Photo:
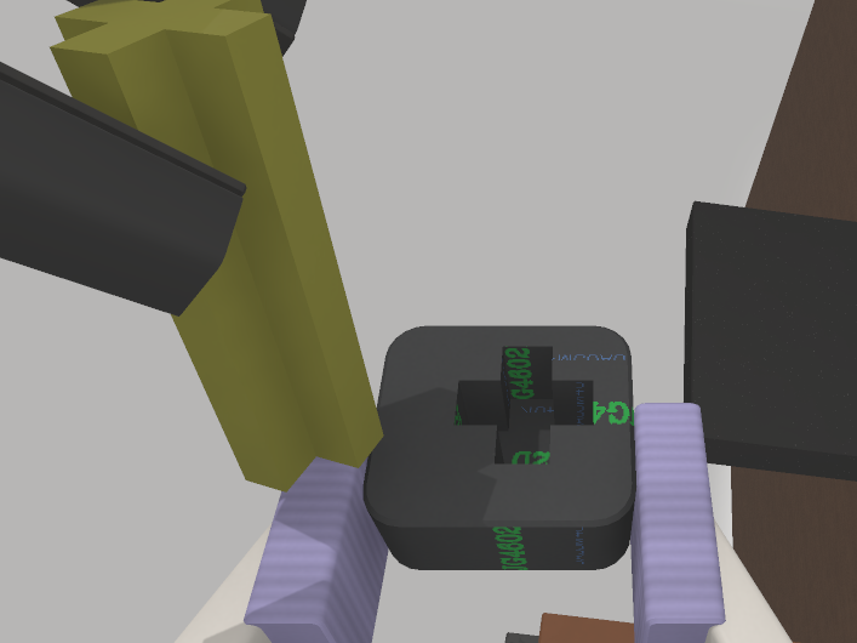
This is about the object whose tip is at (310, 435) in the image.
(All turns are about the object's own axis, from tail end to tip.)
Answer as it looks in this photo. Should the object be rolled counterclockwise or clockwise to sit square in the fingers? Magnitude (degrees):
counterclockwise, 20 degrees

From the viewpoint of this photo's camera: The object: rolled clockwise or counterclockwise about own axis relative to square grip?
clockwise
